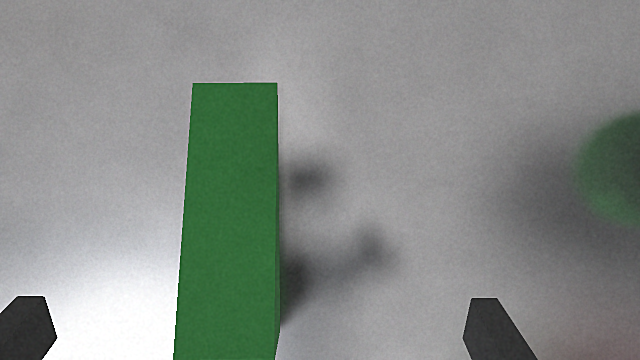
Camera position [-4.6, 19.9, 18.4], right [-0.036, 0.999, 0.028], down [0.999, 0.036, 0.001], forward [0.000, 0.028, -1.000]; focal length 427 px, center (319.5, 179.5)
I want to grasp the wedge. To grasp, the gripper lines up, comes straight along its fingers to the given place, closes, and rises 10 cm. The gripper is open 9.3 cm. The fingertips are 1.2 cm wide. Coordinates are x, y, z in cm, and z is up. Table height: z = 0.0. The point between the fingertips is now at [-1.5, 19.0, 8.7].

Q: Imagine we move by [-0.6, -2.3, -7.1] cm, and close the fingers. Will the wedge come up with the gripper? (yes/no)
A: yes

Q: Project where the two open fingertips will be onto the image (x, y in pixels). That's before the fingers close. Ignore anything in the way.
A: [100, 241] and [341, 243]

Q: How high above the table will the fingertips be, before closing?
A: 1.7 cm

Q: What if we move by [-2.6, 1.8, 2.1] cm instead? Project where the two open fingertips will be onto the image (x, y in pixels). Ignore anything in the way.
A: [88, 210] and [612, 215]

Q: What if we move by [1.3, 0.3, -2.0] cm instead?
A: [103, 343] and [447, 344]

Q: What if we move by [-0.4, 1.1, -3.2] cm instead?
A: [153, 271] and [463, 273]

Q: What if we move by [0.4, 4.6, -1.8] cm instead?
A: [267, 314] and [609, 315]
